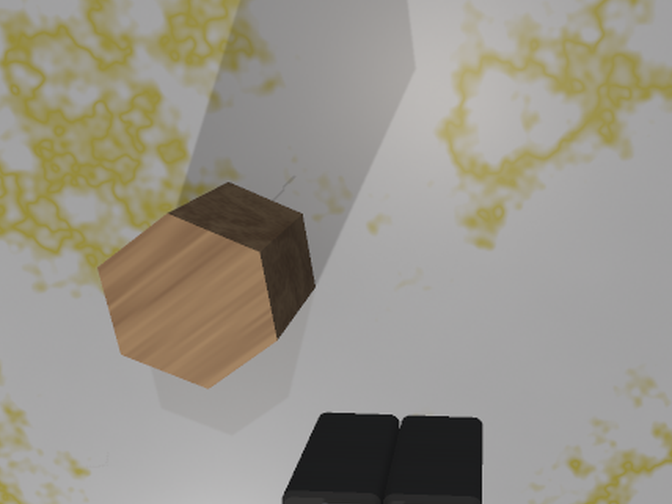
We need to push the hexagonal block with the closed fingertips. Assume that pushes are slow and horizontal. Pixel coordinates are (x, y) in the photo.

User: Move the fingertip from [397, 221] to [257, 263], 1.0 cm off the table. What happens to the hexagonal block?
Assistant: It slides along with almost no turn.

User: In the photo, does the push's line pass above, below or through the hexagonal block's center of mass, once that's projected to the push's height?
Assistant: Through it

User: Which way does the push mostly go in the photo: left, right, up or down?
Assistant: left
